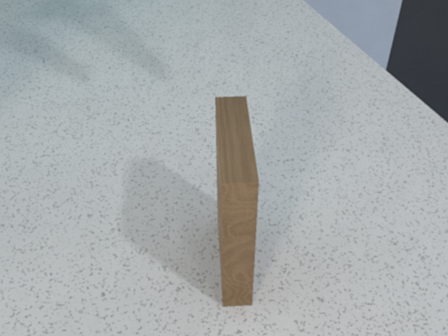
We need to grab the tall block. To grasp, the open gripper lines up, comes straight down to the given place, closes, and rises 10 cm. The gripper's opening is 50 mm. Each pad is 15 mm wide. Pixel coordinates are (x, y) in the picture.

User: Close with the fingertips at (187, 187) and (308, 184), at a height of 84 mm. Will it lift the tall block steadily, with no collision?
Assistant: Yes.
